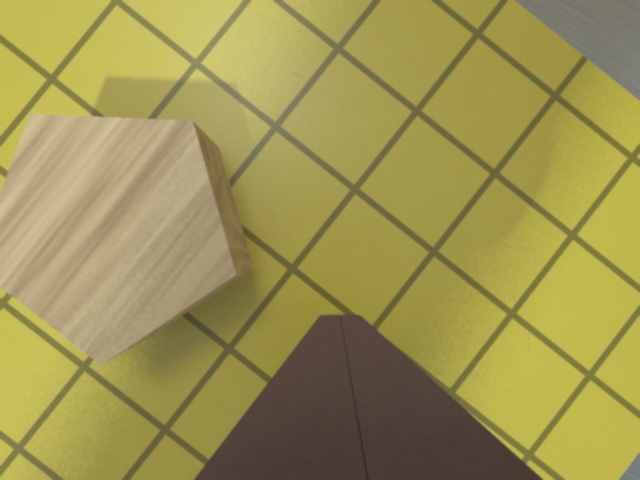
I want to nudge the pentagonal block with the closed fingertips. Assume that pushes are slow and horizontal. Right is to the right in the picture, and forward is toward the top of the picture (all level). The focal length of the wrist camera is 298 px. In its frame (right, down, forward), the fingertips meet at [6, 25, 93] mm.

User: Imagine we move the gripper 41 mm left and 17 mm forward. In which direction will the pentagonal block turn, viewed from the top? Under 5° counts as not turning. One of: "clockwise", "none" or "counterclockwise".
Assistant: none
